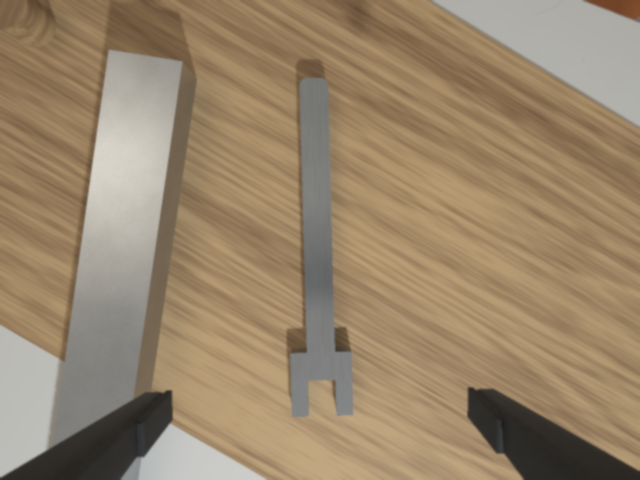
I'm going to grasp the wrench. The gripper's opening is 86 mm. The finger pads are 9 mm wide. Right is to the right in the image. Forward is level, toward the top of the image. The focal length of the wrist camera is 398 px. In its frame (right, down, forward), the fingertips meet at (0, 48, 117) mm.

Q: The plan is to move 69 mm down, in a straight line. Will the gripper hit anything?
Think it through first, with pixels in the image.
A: Path of the gripper's tip: (320, 403) to (319, 338)
Height above the table: 104 mm to 35 mm
Nothing is in the way.
Answer: No
